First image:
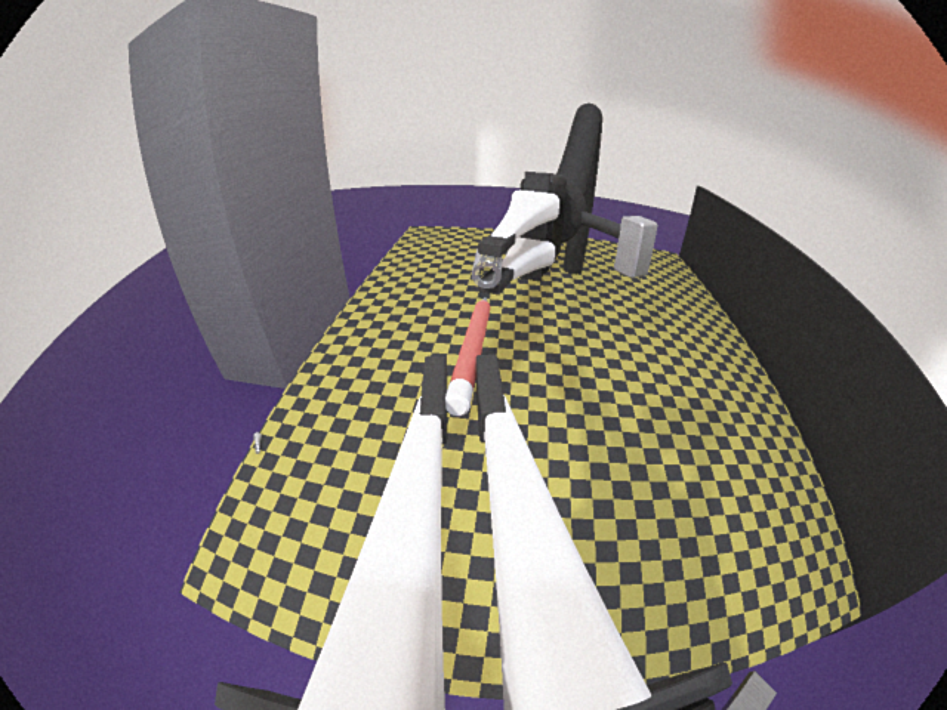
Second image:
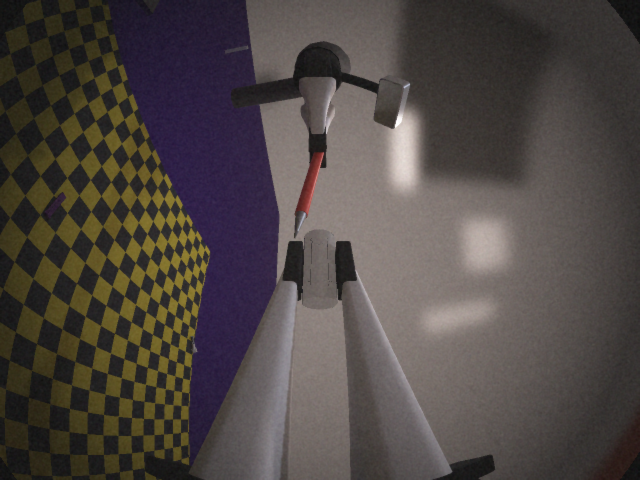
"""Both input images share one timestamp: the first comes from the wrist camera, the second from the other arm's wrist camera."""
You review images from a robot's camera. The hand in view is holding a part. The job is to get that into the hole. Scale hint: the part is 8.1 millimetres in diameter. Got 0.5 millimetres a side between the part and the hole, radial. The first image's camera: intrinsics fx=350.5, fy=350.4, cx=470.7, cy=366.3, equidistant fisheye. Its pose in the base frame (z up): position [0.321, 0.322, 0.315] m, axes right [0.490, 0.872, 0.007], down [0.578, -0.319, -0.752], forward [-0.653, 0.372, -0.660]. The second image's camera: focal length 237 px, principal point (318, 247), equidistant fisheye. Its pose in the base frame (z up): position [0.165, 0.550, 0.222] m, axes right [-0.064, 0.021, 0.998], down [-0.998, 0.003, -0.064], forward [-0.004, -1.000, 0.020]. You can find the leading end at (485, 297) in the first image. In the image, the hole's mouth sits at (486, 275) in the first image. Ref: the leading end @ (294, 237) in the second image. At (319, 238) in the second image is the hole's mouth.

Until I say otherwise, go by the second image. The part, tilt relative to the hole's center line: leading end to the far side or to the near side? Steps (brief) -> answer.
Leading end at (294, 237)
50 mm back along its center line: (310, 182)
If it were straight, that would be at (299, 180)
The difference has a component of 1.4 px to the far side
At about 1.08 px/mm, that's 1.4 / 1.08 = 1.3 mm
Its tail end leans asin(1.3 / 50) = 1° that way, so its leading end points to the near side
=> Near side

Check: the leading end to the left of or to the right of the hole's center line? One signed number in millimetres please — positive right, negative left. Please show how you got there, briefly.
Leading end at (294, 237), hole at (319, 238)
Gap along the axis ≈ 0.5 mm
Pushed straight in, it lands at (294, 238)
Its miss has a component of 24.8 px left
Scale that way ≈ 1.79 px/mm
Offset = 24.8 / 1.79 = 13.9 mm
=> -13.9

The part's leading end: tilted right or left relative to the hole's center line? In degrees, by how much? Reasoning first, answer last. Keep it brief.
Leading end at (294, 237)
50 mm back along its center line: (310, 182)
If it were straight, that would be at (299, 180)
The difference has a component of 10.8 px right
At about 1.43 px/mm, that's 10.8 / 1.43 = 7.6 mm
Its tail end leans asin(7.6 / 50) = 9° that way, so its leading end points left
=> 9 degrees left
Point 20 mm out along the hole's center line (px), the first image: (484, 290)
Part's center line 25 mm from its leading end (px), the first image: (481, 312)
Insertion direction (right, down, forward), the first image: [0.08, -0.61, 0.79]
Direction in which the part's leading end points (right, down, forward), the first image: [0.12, -0.48, 0.87]
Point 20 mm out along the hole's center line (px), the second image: (319, 211)
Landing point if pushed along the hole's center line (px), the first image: (485, 297)

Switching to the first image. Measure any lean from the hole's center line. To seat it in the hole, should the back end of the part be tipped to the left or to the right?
right

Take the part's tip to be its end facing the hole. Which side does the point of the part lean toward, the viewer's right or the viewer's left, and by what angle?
The viewer's right, 3°
